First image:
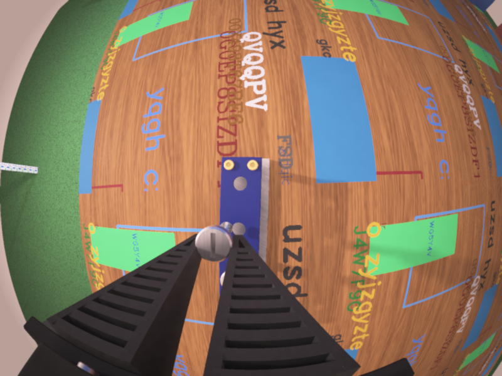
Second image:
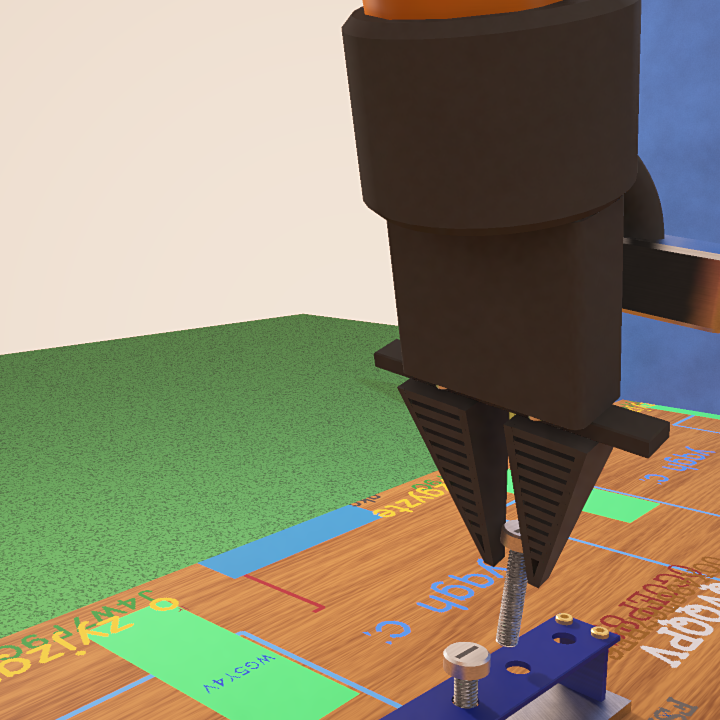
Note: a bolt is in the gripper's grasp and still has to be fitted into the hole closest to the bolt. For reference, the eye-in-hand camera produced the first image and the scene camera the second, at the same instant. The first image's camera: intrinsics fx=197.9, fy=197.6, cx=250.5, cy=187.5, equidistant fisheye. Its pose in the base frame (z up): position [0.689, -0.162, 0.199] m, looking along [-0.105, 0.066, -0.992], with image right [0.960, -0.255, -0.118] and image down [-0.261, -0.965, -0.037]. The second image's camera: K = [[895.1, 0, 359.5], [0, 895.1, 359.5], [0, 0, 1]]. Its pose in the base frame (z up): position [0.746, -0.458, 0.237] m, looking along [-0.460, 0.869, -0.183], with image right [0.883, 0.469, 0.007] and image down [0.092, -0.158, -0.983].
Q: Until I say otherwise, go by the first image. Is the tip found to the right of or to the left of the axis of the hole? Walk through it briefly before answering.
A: Tip at [226, 228], hole at [238, 229]
Gap along the axis ≈ 6.6 mm
Pushed straight in, it lands at [228, 226]
Its miss has a component of 9.7 px to the left
Scale that way ≈ 1.52 px/mm
Offset = 9.7 / 1.52 = 6.4 mm
Answer: Left

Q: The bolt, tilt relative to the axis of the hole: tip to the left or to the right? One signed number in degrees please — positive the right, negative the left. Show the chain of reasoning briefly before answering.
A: Tip at [226, 228]
30 mm back along its center line: [218, 238]
If it were straight, that would be at [211, 238]
The difference has a component of 7.2 px to the right
At about 2.03 px/mm, that's 7.2 / 2.03 = 3.5 mm
Its back end leans asin(3.5 / 30) = 7° that way, so its tip points to the left
Answer: -7

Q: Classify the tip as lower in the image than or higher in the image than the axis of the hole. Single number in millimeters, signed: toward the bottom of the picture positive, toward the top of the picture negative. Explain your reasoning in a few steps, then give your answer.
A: Tip at [226, 228], hole at [238, 229]
Gap along the axis ≈ 6.6 mm
Pushed straight in, it lands at [228, 226]
Its miss has a component of 2.8 px toward the top of the picture
Scale that way ≈ 1.52 px/mm
Offset = 2.8 / 1.52 = 1.8 mm
Answer: -1.8

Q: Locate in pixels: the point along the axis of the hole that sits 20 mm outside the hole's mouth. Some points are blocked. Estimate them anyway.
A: [231, 235]

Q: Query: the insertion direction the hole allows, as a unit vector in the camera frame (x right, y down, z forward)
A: [0.12, 0.04, 0.99]

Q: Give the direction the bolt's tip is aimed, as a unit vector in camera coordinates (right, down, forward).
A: [0.00, 0.04, 1.00]

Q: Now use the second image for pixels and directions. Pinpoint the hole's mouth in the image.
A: [518, 667]

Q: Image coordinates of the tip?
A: [506, 641]

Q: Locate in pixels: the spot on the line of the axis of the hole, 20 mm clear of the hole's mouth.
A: [520, 614]

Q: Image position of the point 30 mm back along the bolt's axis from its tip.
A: [518, 565]

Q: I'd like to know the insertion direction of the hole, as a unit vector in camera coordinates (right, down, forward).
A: [-0.01, 0.98, 0.18]

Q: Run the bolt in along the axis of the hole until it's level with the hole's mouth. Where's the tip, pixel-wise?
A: [505, 658]
